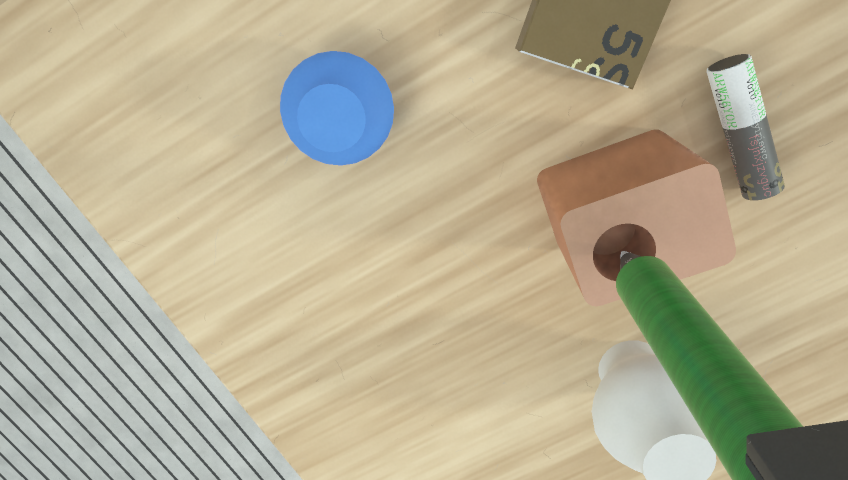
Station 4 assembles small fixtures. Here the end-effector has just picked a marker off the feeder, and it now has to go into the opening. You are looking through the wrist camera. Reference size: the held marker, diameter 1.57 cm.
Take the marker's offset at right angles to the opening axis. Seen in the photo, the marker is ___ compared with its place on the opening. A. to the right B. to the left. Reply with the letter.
B

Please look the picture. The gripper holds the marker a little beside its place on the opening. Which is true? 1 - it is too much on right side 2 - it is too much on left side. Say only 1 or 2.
2
